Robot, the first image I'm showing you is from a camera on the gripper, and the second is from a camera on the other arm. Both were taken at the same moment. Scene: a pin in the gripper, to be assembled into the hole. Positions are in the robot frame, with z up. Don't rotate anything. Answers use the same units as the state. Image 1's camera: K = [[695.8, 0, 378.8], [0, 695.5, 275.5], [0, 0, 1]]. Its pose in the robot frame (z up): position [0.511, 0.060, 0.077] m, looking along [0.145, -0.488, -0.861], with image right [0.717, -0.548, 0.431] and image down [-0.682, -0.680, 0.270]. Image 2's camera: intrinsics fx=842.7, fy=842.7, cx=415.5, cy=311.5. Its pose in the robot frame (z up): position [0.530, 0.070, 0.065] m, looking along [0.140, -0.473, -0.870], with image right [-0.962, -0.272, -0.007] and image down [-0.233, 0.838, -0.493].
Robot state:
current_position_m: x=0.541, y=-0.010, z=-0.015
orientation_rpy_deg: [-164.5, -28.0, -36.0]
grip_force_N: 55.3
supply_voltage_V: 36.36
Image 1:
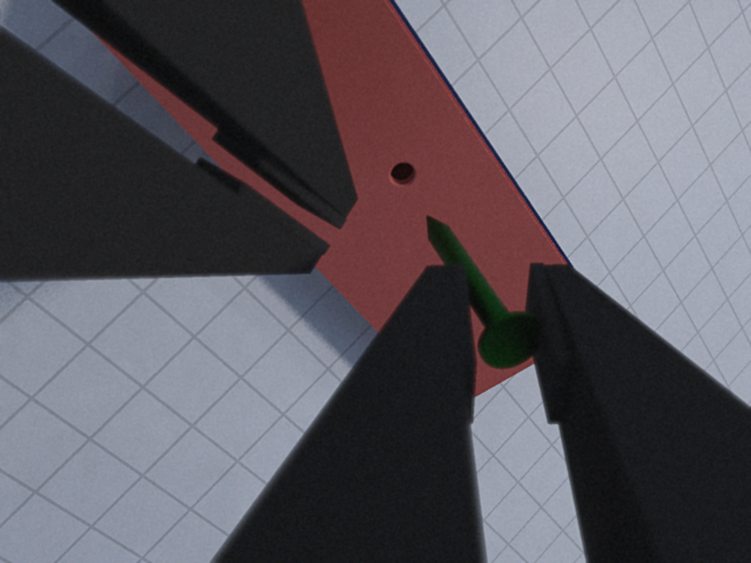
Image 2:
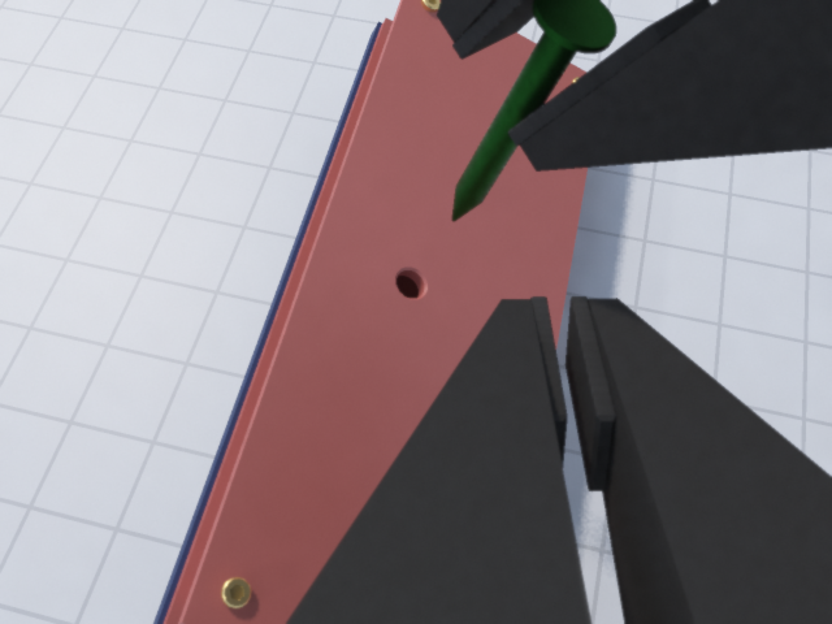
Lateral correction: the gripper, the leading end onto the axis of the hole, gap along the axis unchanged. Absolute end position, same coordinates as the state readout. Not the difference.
x=0.539, y=-0.008, z=-0.016
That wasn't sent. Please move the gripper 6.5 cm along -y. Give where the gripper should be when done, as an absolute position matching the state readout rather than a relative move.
x=0.541, y=-0.075, z=-0.015
